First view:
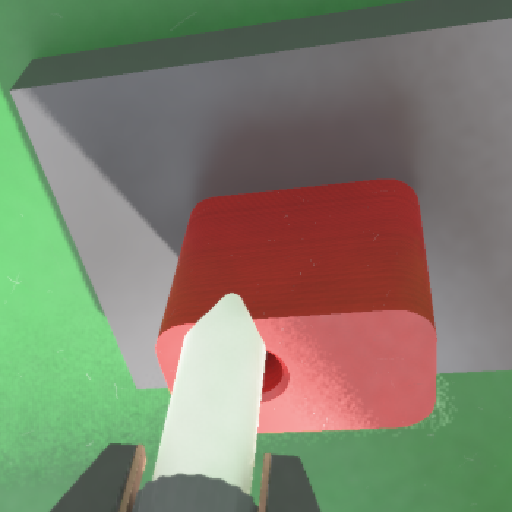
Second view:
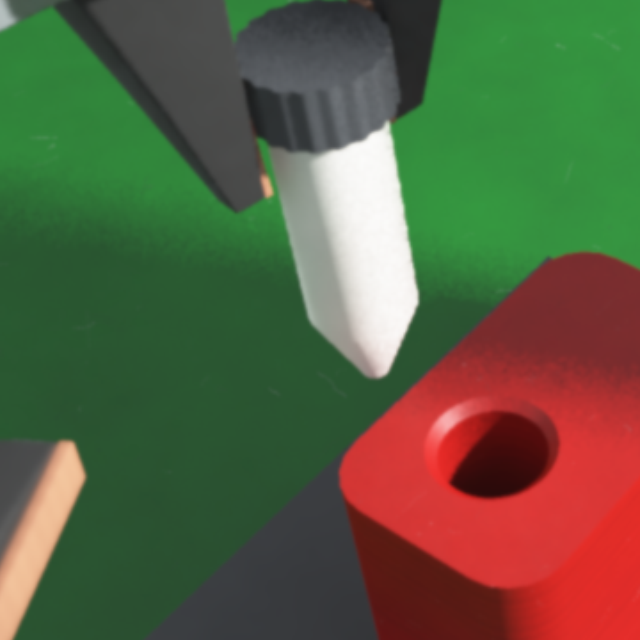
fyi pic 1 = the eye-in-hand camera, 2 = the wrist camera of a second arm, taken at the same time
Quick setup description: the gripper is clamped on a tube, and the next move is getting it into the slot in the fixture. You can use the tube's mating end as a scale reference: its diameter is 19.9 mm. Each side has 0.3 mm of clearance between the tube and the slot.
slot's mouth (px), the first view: (247, 375)
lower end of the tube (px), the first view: (232, 300)
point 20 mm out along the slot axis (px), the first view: (240, 429)
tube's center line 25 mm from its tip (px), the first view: (220, 371)
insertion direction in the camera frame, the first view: [0.09, -0.73, 0.68]
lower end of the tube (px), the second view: (375, 368)
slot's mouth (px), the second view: (492, 446)
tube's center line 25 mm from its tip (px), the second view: (356, 273)
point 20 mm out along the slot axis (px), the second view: (482, 372)
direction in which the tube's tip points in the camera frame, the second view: [0.03, 0.70, 0.72]
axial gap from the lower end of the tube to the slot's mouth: 1.4 mm
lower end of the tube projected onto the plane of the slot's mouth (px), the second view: (376, 373)
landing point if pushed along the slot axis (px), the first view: (233, 297)

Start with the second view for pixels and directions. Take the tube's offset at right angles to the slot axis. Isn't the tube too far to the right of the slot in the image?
No

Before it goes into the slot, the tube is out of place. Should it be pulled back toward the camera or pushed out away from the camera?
Pulled back

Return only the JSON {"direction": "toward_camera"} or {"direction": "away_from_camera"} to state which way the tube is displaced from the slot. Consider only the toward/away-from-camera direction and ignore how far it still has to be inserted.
{"direction": "away_from_camera"}
